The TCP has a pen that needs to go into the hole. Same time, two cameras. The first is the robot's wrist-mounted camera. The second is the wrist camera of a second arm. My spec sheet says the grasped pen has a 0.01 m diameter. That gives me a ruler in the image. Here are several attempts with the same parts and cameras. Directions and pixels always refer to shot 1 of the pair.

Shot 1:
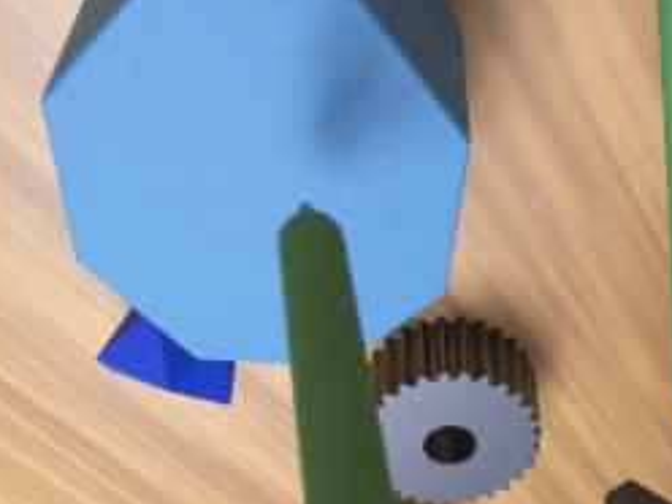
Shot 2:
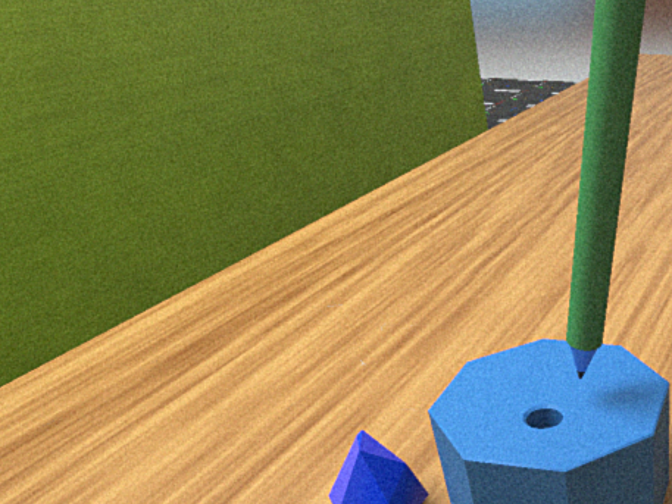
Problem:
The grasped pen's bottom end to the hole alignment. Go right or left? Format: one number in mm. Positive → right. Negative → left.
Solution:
1.9

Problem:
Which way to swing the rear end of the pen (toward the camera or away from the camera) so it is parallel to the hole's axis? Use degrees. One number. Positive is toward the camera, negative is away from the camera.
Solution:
-7

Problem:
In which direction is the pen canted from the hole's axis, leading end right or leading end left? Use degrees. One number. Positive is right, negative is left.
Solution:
-7

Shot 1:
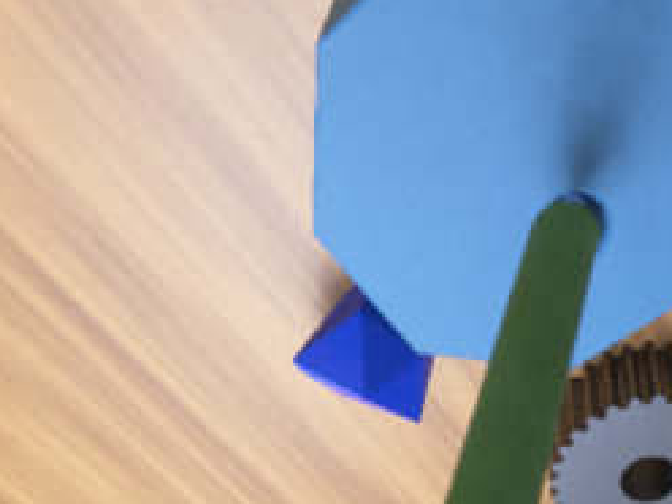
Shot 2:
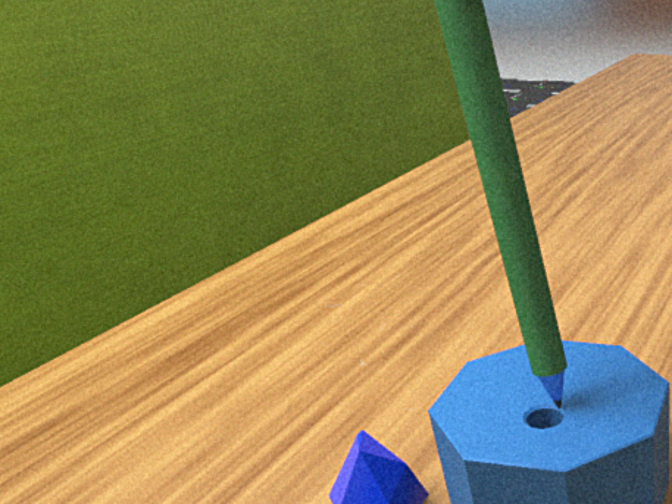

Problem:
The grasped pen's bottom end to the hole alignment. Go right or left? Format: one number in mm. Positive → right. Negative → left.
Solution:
-0.8

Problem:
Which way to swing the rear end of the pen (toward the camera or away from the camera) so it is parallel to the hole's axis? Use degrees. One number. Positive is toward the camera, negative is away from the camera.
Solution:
0

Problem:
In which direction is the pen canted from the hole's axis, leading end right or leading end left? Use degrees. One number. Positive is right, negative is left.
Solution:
10

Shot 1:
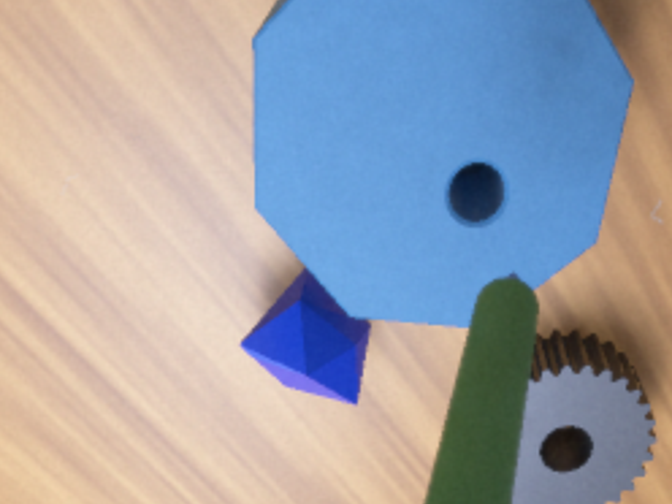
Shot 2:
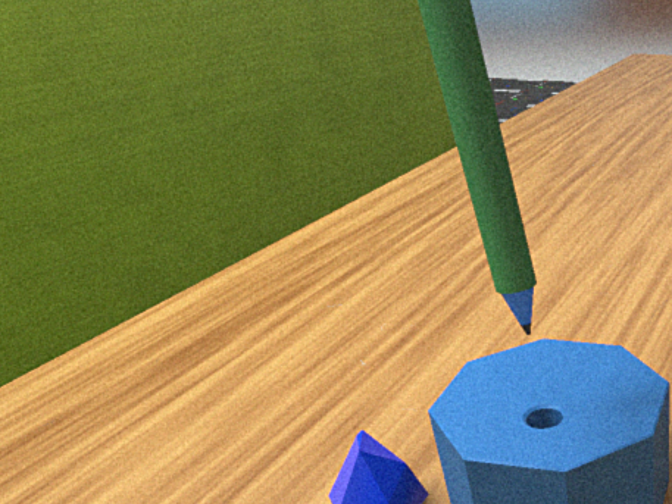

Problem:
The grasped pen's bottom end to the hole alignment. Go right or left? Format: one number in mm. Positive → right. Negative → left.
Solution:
-3.1

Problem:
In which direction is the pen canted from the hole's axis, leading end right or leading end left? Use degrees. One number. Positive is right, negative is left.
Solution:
10
